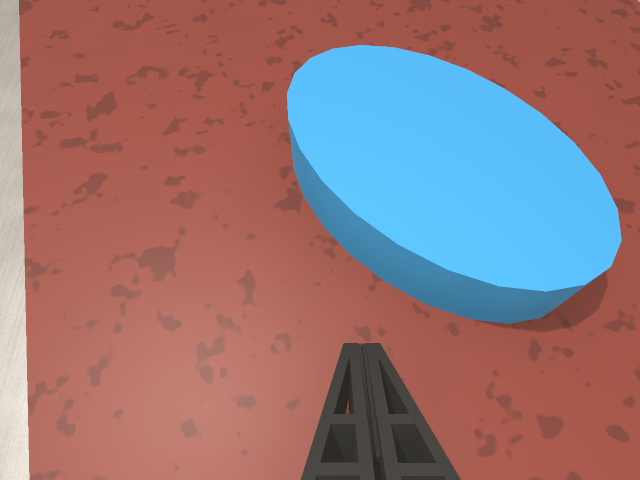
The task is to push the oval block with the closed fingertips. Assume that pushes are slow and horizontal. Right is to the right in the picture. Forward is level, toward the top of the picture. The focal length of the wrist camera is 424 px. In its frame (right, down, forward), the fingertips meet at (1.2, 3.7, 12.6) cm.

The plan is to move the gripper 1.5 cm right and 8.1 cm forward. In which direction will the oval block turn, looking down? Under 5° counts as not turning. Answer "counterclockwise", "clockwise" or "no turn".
clockwise

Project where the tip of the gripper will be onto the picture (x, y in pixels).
(389, 151)

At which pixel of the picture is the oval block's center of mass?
(428, 171)

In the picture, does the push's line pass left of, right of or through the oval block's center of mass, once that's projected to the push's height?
Left of it

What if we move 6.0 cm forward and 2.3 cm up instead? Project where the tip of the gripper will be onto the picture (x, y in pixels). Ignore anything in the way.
(357, 155)
